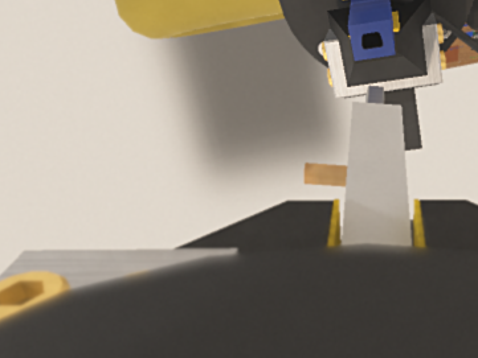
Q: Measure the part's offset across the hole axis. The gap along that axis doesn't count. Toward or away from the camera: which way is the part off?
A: Away from the camera

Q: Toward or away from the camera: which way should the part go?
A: Toward the camera

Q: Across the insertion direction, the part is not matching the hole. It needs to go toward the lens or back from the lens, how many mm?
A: Toward the lens, 6.5 mm.

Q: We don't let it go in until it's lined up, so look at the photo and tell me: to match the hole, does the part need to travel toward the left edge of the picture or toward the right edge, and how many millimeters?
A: Toward the left edge, 0.9 mm

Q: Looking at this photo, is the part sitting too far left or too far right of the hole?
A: It's sitting too far right.

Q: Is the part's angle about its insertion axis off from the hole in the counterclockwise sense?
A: No.

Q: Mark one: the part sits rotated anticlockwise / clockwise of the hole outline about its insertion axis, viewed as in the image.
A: clockwise
